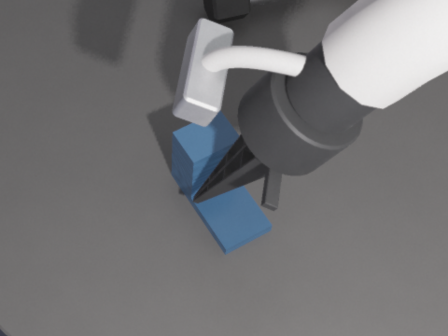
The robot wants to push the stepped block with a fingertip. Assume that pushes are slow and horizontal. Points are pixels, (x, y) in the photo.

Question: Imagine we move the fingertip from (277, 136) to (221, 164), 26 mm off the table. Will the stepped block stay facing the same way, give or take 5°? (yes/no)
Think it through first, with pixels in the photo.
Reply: In the photo, it goes mostly left.
The center of mass is at (210, 168).
The push's line passes through the center of mass.
Pushing left, through the center of mass, slides it with almost no turn.
Answer: yes
